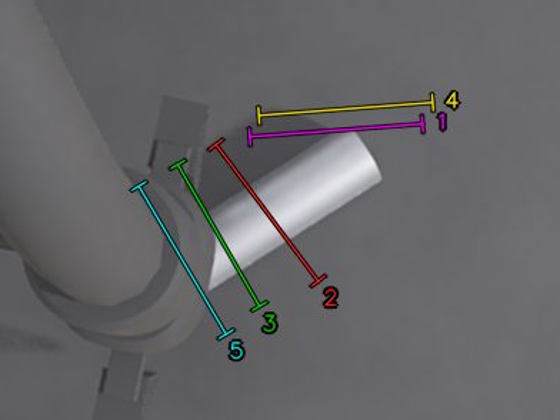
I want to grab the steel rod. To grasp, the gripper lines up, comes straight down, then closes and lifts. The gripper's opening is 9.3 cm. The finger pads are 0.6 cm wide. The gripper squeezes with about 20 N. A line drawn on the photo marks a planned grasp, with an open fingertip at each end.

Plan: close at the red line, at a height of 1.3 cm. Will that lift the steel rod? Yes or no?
Yes
